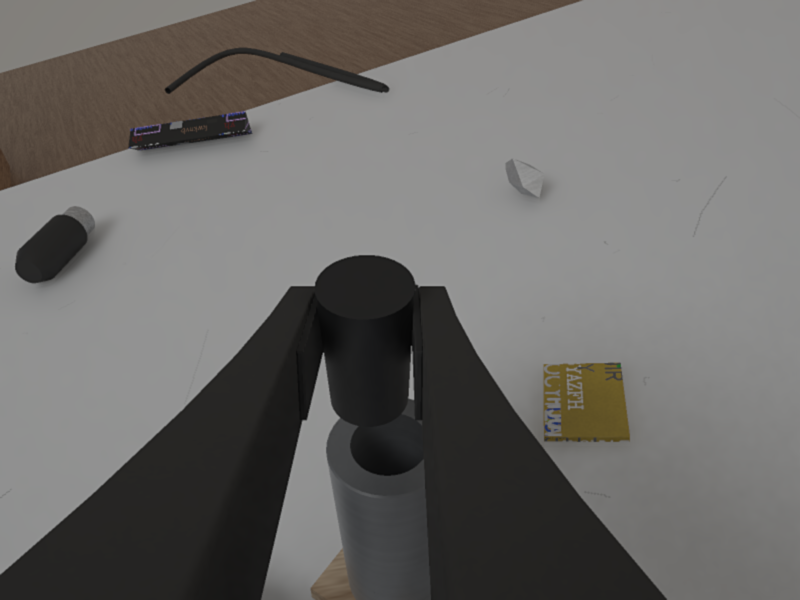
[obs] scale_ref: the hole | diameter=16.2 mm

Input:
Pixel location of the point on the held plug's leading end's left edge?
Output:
(330, 399)

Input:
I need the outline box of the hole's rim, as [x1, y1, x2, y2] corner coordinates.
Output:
[350, 413, 428, 475]

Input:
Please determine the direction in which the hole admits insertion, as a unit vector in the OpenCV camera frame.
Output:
[0.04, 0.76, 0.65]

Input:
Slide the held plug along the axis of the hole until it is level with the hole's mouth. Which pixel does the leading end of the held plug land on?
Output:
(375, 447)

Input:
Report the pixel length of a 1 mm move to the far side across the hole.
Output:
3.9

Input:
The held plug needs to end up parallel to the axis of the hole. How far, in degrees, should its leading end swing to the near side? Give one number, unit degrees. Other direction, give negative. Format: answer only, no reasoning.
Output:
+1

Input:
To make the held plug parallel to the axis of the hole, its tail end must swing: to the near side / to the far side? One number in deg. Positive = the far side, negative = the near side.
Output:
+1

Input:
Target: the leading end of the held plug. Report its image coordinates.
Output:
(369, 396)

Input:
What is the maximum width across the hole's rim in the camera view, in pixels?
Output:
79 px

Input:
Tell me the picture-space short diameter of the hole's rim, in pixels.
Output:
62 px

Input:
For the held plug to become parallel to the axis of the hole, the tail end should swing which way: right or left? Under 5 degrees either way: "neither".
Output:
neither

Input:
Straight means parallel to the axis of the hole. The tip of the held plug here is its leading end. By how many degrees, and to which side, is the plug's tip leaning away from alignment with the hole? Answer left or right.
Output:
2 degrees, left

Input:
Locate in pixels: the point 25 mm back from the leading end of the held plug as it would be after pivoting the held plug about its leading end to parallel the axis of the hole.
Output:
(359, 296)

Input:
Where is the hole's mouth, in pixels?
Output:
(389, 443)

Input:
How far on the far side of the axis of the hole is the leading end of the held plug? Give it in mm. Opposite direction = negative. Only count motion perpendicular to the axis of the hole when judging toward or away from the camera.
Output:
-0.8

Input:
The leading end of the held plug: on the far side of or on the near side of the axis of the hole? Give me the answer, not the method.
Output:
Near side

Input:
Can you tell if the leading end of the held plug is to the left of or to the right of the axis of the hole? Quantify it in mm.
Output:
Left, 3.0 mm
